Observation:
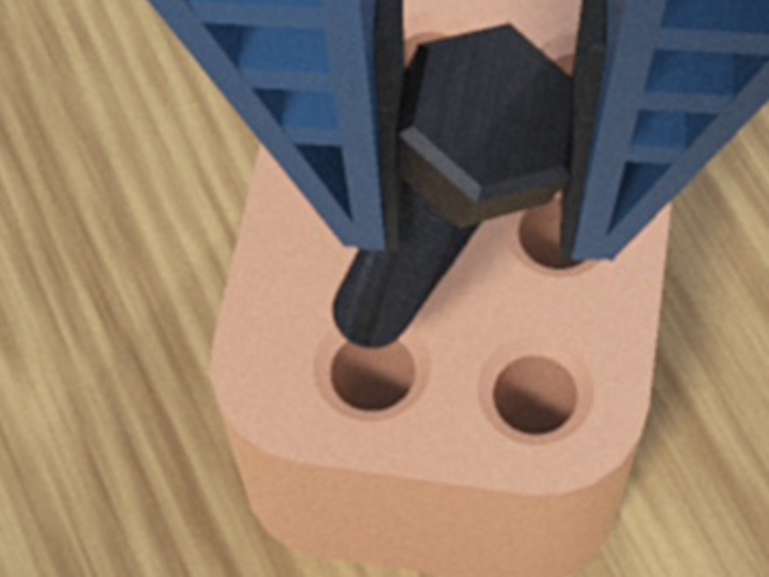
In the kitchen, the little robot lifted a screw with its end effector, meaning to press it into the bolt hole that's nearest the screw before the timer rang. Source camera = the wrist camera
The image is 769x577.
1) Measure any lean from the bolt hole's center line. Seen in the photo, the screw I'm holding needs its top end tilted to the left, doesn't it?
Yes
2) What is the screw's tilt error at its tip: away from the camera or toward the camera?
The tip is off by 8° away from the camera.
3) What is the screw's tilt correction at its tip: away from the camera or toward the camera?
The tip needs 8° toward the camera.
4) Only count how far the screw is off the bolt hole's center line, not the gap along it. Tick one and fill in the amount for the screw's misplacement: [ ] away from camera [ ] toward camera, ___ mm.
Away from camera, 1.0 mm
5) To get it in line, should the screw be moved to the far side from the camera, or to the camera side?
To the camera side, 1.0 mm.
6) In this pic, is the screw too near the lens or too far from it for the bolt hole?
Too far
